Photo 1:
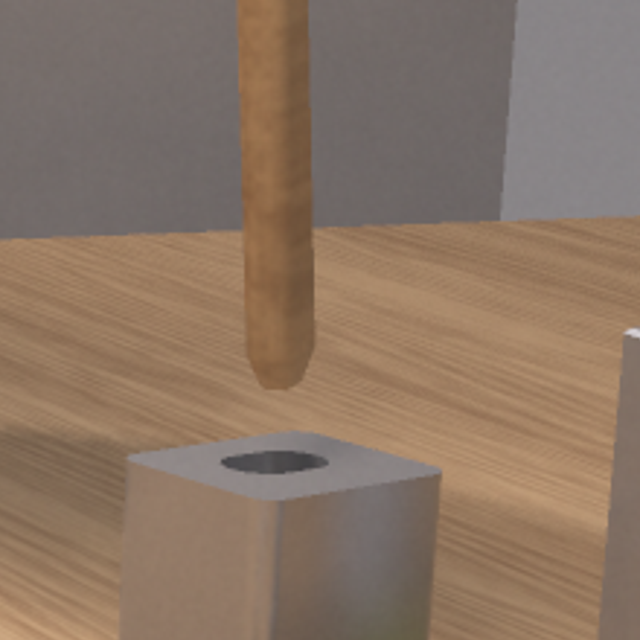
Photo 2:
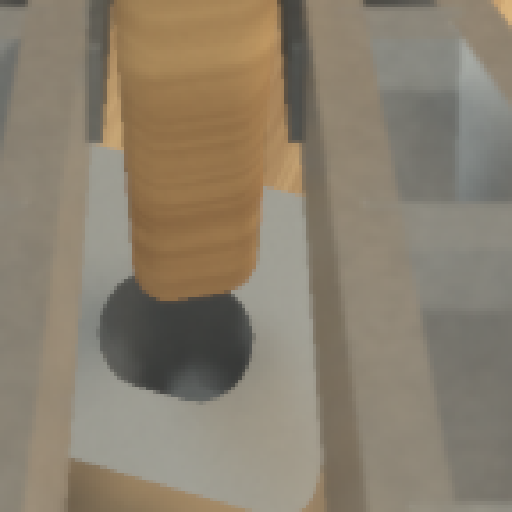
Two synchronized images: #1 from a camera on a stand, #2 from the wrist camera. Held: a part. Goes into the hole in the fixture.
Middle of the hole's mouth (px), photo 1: (274, 462)
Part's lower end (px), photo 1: (281, 383)
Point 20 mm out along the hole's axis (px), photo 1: (285, 298)
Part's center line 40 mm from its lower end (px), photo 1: (273, 48)
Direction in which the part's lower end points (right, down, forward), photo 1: [0.01, 0.96, 0.30]
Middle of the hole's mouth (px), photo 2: (175, 334)
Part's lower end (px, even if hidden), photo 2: (195, 270)
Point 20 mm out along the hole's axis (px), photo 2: (148, 256)
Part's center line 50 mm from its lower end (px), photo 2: (195, 43)
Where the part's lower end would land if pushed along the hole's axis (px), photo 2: (207, 310)
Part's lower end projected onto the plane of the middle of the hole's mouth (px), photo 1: (276, 468)
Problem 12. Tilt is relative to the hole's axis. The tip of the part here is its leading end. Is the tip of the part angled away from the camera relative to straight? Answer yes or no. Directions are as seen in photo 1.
yes
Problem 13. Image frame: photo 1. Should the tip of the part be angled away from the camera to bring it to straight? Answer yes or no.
no
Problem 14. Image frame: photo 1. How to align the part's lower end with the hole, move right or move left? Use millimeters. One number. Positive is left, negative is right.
0.2
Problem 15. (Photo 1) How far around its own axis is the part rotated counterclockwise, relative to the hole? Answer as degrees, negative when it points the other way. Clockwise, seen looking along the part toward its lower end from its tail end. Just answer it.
24
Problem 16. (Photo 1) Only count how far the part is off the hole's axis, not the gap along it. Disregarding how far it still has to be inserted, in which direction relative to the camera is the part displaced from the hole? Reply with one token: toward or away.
toward
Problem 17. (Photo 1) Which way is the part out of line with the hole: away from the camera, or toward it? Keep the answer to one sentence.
It is out of line toward the camera.
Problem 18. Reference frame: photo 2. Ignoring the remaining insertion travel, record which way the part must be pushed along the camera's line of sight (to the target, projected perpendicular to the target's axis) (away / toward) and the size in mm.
Toward, 0.8 mm
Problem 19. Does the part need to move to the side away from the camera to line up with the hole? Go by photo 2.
No
